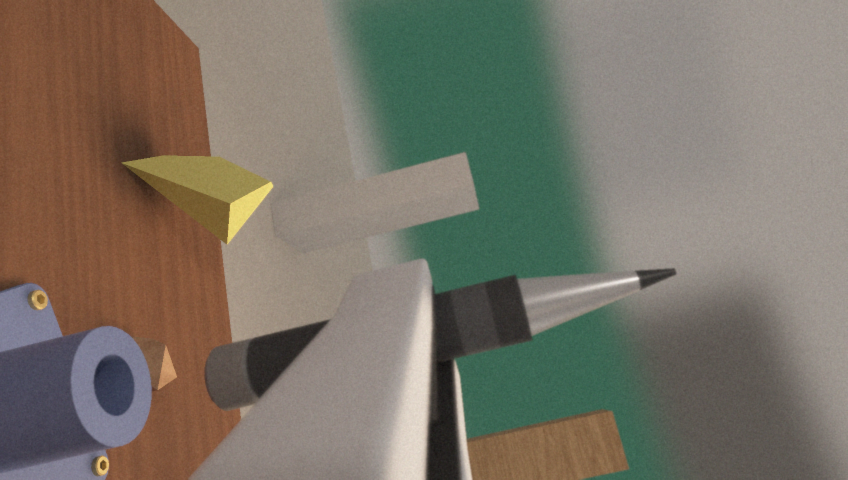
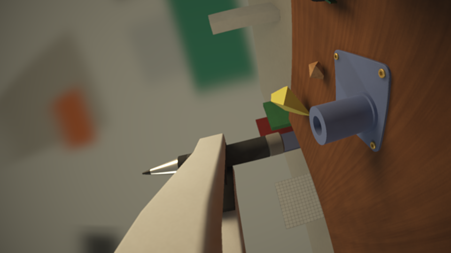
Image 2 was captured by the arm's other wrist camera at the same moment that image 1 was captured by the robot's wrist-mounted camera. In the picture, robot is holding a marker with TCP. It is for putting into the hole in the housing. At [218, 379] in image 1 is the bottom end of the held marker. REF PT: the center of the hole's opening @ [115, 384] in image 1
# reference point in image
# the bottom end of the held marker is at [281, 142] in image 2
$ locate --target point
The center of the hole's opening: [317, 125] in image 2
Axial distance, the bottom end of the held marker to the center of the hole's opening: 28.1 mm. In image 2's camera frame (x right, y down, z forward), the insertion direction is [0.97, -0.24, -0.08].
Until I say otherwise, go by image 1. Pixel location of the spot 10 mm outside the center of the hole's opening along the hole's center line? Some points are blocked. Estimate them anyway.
[156, 374]
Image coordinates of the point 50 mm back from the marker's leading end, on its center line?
[457, 322]
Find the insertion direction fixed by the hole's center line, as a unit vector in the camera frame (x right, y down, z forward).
[-0.97, 0.24, 0.08]
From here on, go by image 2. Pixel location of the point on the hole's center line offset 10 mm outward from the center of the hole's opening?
[303, 129]
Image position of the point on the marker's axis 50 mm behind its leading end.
[201, 161]
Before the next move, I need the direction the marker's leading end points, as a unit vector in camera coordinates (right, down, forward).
[0.97, -0.24, -0.08]
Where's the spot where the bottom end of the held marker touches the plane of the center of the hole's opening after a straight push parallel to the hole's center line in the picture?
[323, 130]
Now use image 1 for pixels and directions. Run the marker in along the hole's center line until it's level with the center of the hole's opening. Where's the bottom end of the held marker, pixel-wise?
[91, 409]
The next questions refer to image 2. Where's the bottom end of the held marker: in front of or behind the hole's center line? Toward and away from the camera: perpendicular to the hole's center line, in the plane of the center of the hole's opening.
In front
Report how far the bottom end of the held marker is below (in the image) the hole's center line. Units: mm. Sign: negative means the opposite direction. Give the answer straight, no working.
4.2
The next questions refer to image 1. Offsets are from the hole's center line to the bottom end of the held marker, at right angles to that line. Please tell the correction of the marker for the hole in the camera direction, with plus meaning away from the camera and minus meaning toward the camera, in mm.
+8.3 mm
